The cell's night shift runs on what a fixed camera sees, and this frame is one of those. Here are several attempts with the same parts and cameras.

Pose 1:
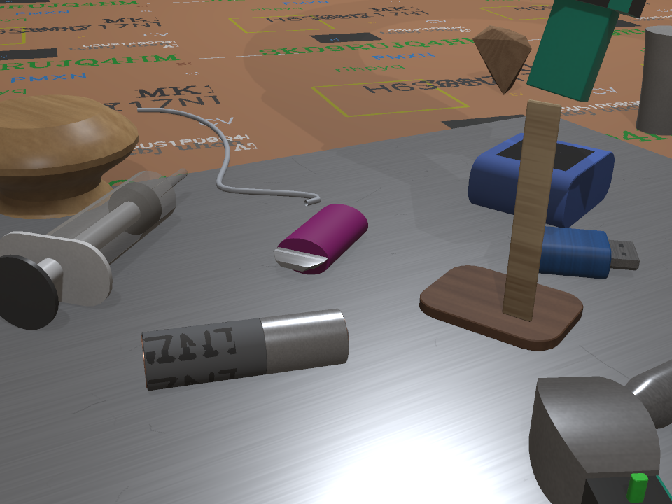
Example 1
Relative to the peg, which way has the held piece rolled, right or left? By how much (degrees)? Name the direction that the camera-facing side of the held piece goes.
left, 2°
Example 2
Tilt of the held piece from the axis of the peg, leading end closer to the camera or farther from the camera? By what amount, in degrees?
closer, 11°
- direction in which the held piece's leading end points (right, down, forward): [-0.26, 0.92, 0.30]

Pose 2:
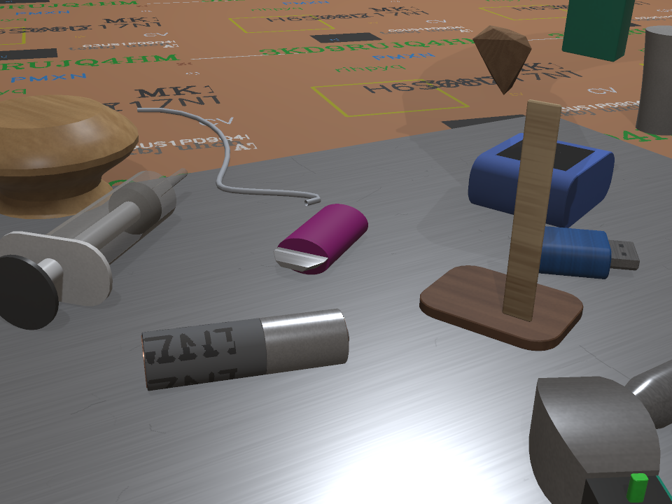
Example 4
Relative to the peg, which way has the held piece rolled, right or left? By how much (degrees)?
left, 4°
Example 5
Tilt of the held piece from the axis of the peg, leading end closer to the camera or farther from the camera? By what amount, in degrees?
farther, 5°
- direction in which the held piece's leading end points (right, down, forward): [-0.01, 0.86, 0.51]

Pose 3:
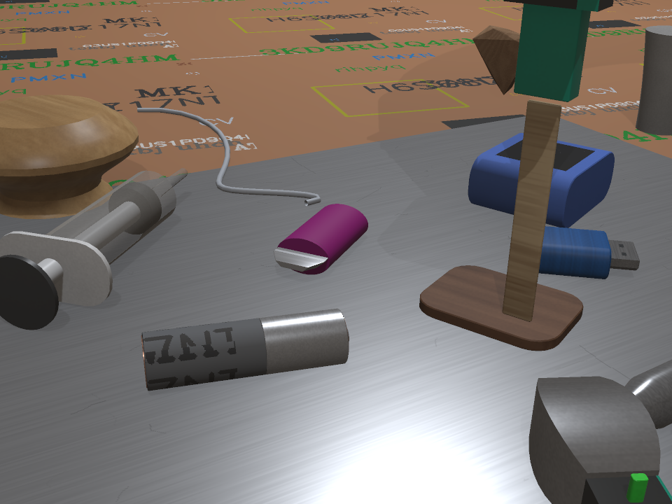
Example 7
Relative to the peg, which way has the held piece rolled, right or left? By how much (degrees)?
0°
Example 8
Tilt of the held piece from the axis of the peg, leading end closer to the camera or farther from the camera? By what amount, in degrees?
0°
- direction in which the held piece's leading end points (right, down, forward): [-0.02, 0.90, 0.44]

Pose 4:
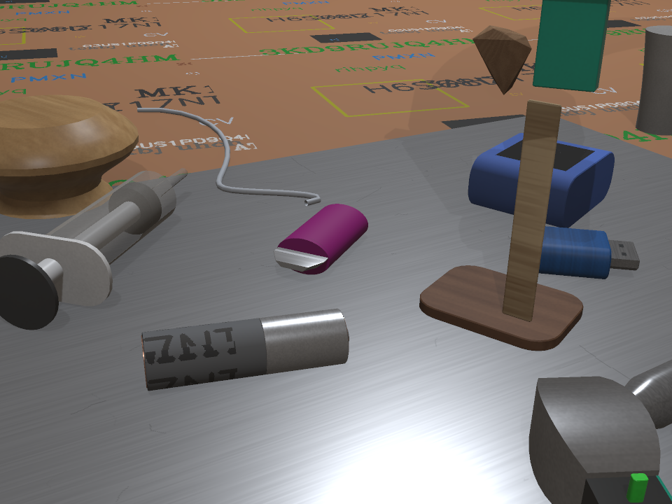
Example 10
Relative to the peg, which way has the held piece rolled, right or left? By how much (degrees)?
right, 11°
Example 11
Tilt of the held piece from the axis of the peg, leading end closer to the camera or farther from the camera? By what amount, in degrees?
closer, 5°
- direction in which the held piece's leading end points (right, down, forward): [-0.03, 0.93, 0.36]

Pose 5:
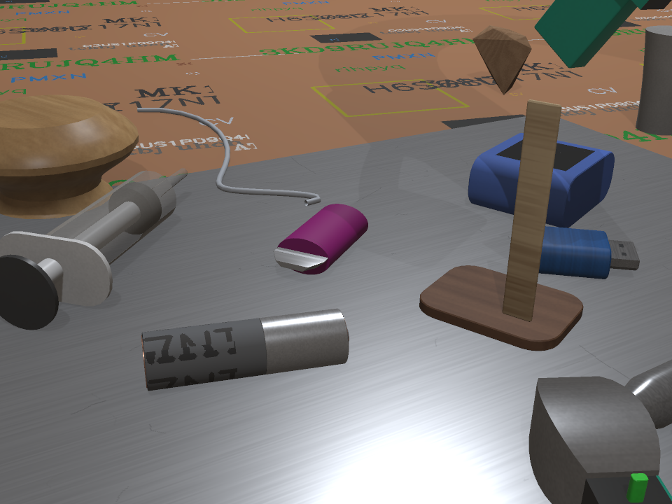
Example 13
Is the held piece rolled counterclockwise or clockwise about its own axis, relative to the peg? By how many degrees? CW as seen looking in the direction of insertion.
clockwise, 15°
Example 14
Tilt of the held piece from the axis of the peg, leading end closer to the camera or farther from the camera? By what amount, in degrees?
farther, 17°
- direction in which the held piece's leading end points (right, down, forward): [-0.44, 0.58, 0.69]

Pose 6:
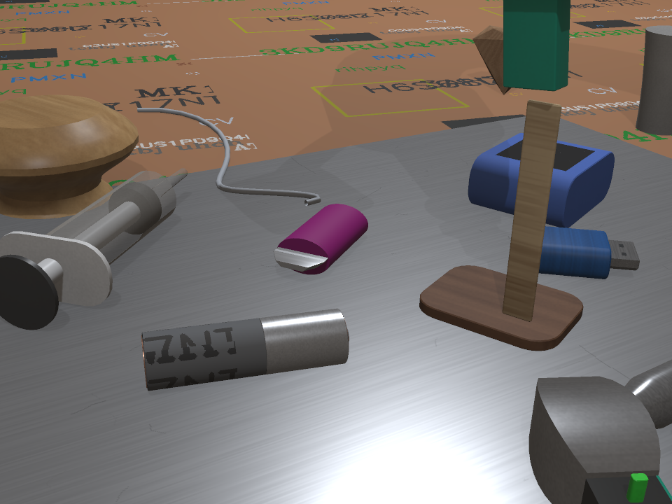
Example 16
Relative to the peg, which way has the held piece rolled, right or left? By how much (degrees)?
left, 7°
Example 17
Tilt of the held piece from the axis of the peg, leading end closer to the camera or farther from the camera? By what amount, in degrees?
closer, 2°
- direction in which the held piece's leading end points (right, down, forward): [0.08, 0.92, 0.38]

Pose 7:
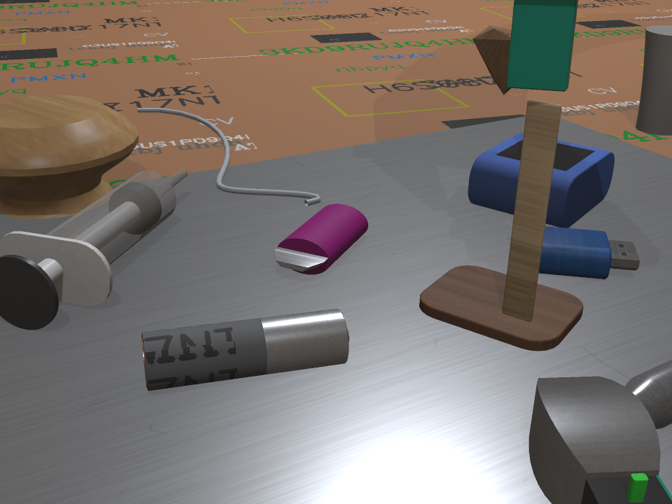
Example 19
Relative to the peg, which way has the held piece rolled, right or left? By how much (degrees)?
right, 15°
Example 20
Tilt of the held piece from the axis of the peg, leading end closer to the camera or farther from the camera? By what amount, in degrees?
closer, 7°
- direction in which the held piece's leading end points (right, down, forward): [-0.02, 0.95, 0.32]

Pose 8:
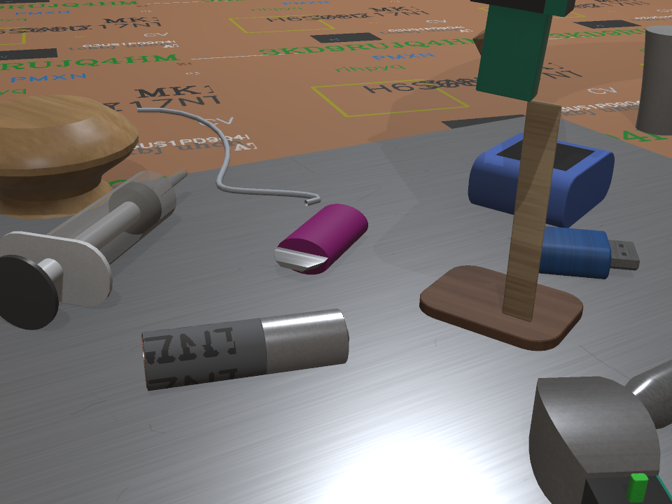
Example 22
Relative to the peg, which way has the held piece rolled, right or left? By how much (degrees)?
right, 9°
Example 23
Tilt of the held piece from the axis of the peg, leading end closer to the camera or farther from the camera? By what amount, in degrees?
farther, 3°
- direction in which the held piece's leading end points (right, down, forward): [-0.07, 0.87, 0.49]
